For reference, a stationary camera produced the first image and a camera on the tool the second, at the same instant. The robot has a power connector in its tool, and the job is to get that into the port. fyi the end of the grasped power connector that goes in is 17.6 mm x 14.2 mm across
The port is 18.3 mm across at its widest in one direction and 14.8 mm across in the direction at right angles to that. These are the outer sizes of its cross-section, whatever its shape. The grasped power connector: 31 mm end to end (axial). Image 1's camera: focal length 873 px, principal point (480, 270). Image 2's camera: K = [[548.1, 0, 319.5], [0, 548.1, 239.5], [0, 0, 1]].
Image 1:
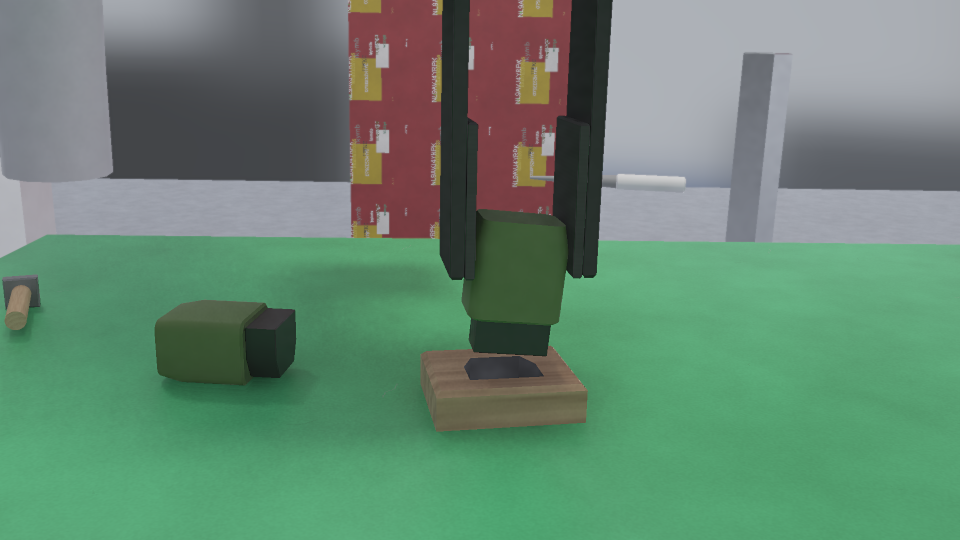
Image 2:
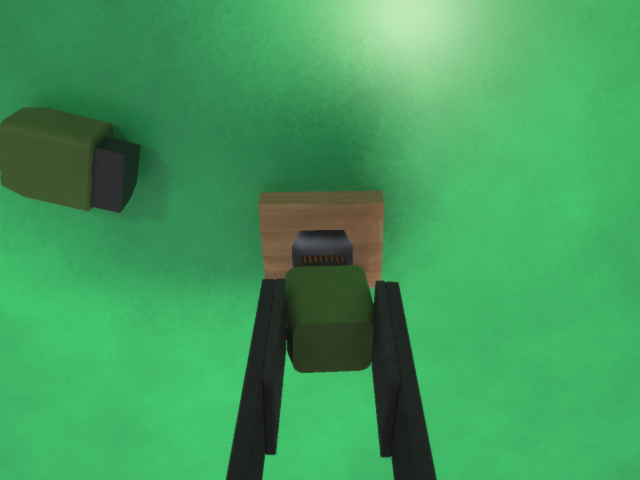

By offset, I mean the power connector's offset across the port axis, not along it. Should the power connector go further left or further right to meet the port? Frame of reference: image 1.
left
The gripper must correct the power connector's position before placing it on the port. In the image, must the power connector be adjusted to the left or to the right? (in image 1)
To the left
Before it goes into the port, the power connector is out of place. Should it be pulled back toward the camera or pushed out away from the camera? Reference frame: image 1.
Pushed out
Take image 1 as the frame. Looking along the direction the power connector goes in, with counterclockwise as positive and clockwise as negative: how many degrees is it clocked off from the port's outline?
-2°
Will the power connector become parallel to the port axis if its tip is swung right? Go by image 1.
Yes
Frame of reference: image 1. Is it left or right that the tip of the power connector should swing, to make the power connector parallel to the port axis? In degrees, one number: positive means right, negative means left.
+5
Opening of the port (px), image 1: (501, 367)
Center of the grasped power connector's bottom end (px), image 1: (505, 344)
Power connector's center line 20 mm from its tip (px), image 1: (514, 265)
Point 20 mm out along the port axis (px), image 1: (503, 289)
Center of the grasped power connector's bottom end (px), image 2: (322, 275)
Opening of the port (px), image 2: (322, 251)
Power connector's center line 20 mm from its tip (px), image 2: (328, 318)
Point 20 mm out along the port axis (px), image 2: (321, 291)
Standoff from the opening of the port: 7 mm
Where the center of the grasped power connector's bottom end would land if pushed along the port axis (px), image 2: (322, 262)
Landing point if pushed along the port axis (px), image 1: (504, 372)
